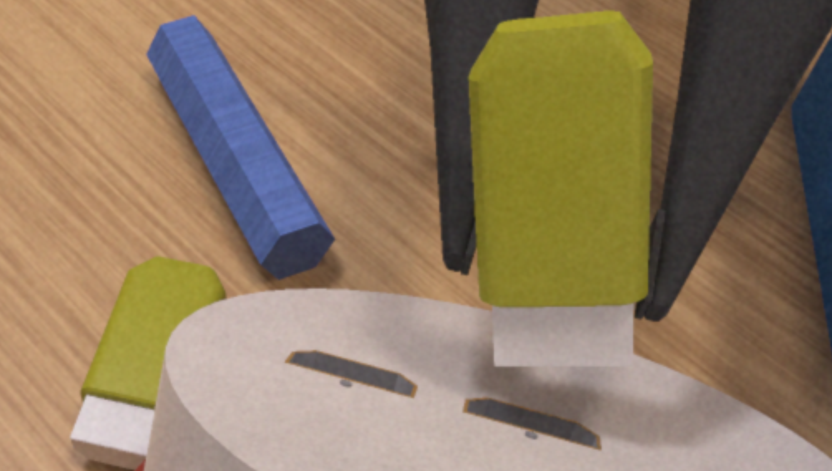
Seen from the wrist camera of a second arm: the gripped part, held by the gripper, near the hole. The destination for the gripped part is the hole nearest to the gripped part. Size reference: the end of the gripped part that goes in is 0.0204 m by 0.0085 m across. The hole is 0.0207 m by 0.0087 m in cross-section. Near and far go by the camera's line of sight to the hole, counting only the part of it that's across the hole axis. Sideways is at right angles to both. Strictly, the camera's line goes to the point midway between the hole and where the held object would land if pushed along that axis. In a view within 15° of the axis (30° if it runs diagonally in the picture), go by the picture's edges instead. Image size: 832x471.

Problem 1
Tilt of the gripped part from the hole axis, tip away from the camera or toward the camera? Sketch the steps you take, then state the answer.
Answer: If it were straight, the gripped part would be seen about 74° from end-on
It's seen about 63° from end-on
Its back end leans 74 - 63 = 11° toward the camera, so its tip points away from the camera
So: away
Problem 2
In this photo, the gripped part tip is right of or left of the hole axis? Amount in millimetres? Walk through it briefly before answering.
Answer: Tip at [562, 354], hole at [531, 420]
Gap along the axis ≈ 11.9 mm
Pushed straight in, it lands at [541, 421]
Its miss has a component of 9.6 px right
Scale that way ≈ 6.43 px/mm
Offset = 9.6 / 6.43 = 1.5 mm
So: 1.5 mm right
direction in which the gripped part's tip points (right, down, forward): [0.15, 0.89, 0.43]
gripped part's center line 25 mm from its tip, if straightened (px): [611, 202]
